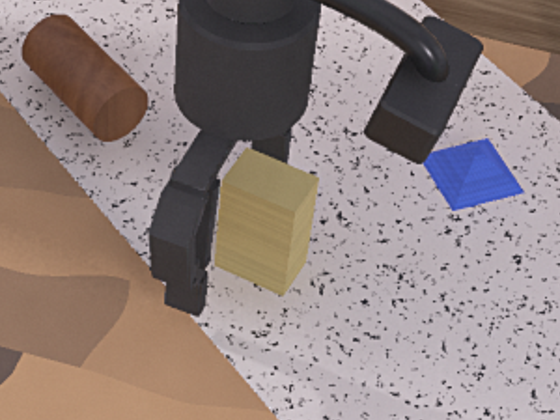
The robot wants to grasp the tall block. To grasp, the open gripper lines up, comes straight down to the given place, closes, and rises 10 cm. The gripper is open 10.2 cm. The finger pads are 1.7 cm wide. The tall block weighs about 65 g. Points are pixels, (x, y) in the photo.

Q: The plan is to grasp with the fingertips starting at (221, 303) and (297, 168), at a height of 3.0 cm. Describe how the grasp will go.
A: It's held firmly, and lifts cleanly.
